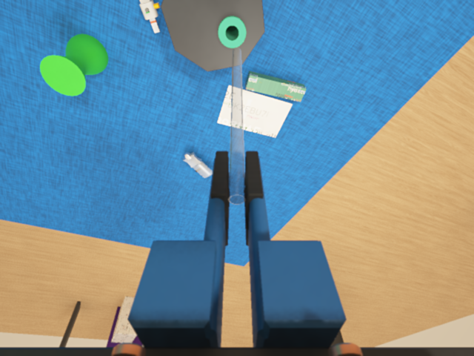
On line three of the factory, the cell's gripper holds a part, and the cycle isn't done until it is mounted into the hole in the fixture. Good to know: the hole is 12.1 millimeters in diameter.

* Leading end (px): [236, 51]
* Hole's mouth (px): [232, 33]
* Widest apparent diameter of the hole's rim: 15 px
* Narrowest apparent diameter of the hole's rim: 14 px
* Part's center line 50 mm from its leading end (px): [236, 86]
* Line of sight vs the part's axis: 22°
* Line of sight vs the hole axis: 14°
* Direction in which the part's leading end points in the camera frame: [0.00, -0.75, 0.66]

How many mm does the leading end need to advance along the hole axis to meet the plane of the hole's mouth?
Hard to tell from nearly end-on: about 36 to 63 mm. A side view would settle it.
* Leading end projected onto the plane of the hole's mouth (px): [234, 33]
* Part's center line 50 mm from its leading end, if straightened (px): [240, 79]

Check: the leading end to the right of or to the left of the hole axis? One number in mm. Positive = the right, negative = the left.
2.4

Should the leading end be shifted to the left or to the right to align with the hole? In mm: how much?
Left, 2.4 mm

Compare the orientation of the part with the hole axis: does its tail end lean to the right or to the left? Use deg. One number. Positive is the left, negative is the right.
2

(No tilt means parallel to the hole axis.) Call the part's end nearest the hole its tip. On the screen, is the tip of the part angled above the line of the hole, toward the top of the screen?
Yes

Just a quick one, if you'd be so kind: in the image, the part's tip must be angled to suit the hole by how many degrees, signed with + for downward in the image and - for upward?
+5°
